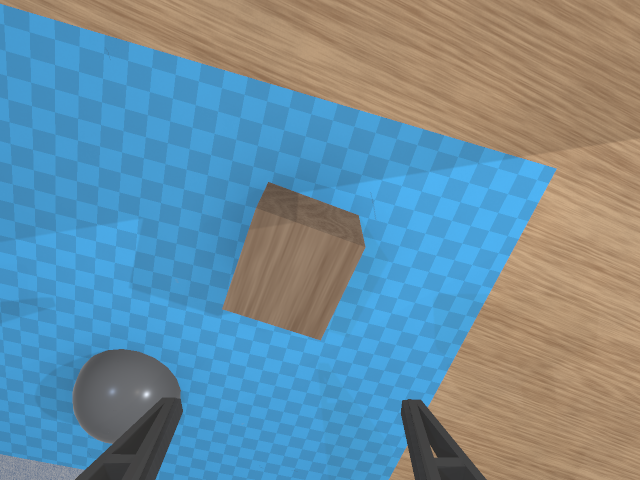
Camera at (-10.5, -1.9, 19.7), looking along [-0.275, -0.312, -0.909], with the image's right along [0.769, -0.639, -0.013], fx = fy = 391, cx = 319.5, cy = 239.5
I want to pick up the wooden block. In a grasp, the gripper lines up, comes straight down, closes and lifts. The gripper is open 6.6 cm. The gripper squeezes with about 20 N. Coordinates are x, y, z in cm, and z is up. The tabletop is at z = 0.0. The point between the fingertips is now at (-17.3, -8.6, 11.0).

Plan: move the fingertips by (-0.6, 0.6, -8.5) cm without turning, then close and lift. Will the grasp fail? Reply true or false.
false

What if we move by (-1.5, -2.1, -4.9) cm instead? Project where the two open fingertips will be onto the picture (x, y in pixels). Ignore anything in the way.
(232, 357) and (381, 358)

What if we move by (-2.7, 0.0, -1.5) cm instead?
(145, 405) and (330, 407)

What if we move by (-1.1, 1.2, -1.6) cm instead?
(150, 361) and (344, 362)

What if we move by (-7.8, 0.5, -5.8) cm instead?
(106, 377) and (241, 378)

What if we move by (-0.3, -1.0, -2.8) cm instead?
(221, 363) and (395, 364)

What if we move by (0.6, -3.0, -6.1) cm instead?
(281, 330) and (424, 331)

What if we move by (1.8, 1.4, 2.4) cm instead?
(154, 417) and (451, 419)
